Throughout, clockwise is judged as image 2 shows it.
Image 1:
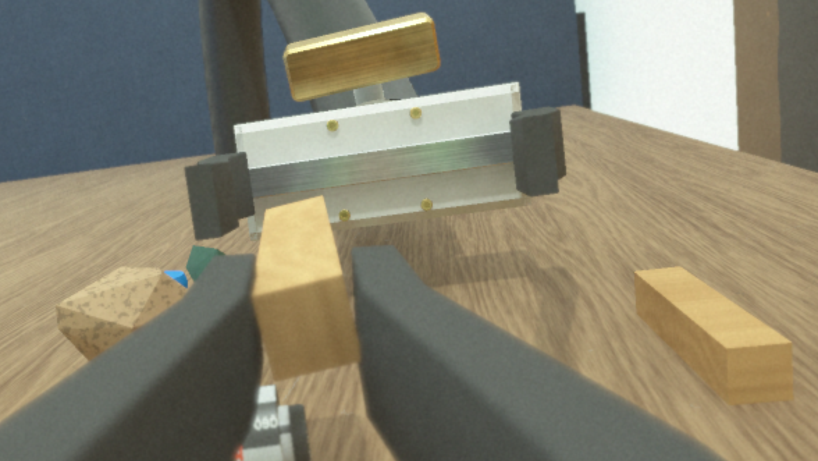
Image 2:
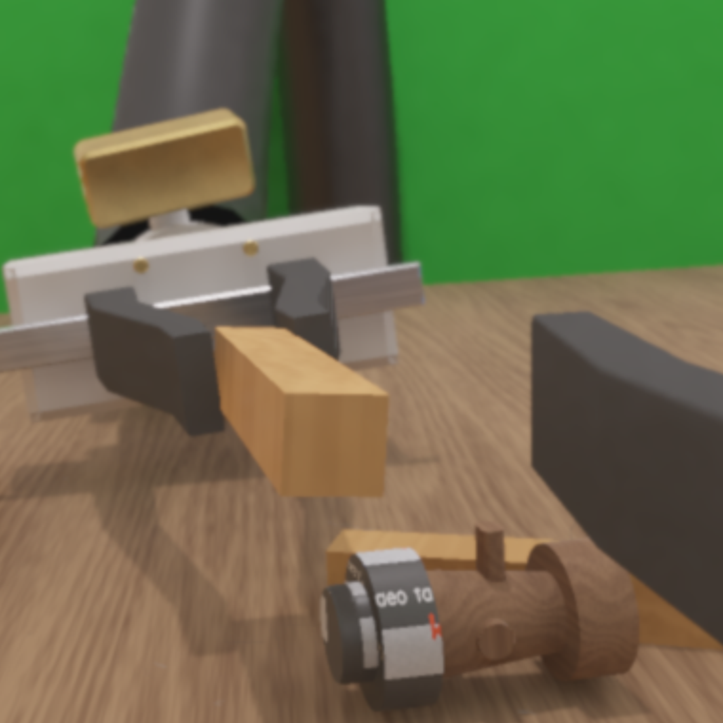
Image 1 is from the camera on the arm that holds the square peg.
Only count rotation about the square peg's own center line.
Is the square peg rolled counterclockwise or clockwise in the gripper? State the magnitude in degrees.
Clockwise, 10 degrees
